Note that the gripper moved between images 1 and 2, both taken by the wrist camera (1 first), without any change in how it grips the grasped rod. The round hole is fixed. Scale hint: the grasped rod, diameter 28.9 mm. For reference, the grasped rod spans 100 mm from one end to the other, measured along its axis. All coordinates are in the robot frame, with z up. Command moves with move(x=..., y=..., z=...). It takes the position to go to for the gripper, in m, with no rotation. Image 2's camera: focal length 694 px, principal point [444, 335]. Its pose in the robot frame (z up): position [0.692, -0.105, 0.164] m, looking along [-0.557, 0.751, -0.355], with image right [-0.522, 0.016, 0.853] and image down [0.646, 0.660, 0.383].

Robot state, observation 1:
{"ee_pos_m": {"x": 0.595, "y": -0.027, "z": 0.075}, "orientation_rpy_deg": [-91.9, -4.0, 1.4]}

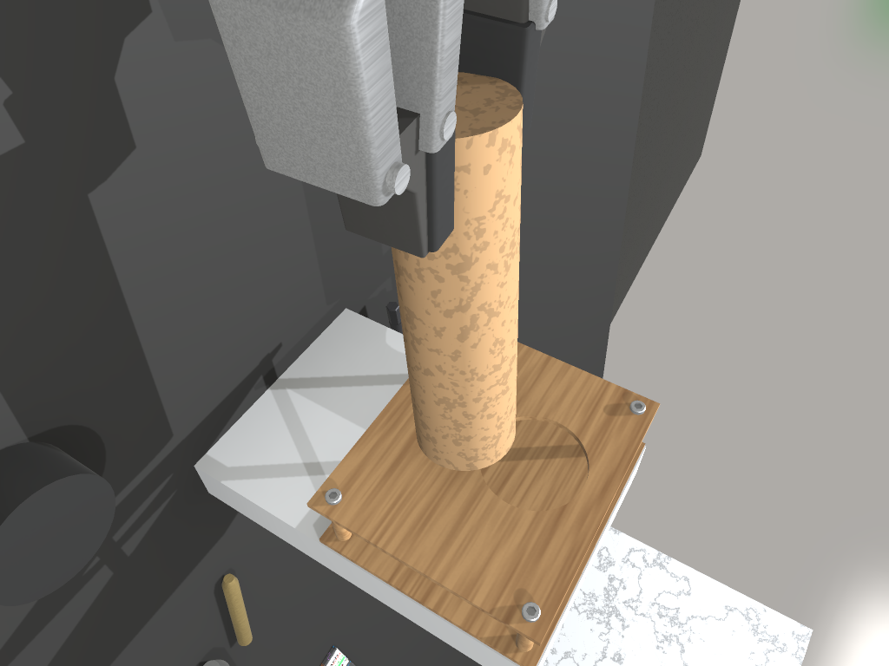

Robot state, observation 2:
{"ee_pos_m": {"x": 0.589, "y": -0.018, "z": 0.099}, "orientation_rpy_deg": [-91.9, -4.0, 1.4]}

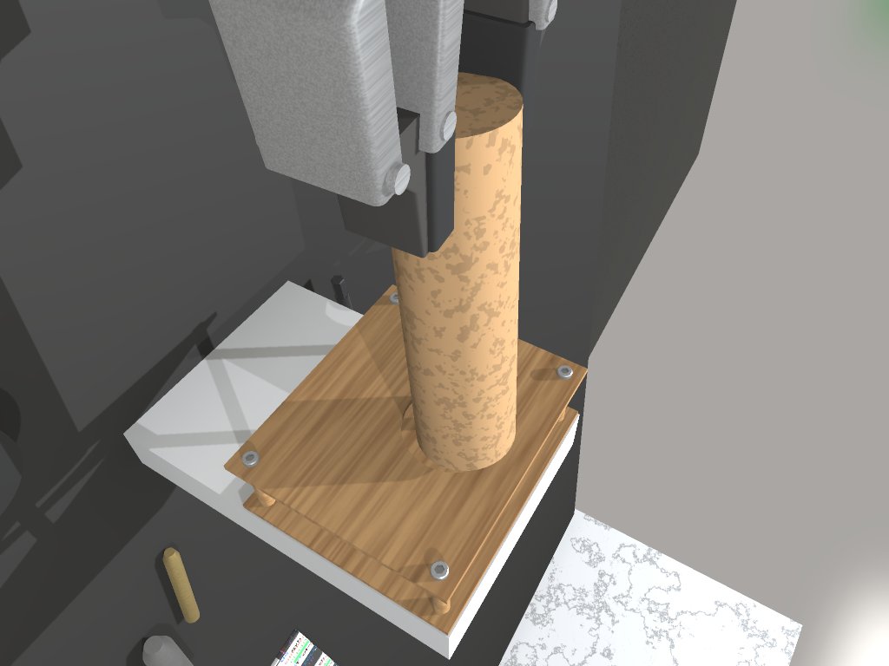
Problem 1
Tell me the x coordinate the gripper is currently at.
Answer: 0.589
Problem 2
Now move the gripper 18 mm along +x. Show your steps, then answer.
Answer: Now at {"x": 0.589, "y": -0.018, "z": 0.099}
Move by {"x": 0.018, "y": 0.000, "z": 0.000}
x: 0.589 + 0.018 = 0.607
y: -0.018 + 0.000 = -0.018
z: 0.099 + 0.000 = 0.099
Answer: move(x=0.607, y=-0.018, z=0.099)
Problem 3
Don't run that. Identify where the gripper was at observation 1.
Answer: {"x": 0.595, "y": -0.027, "z": 0.075}
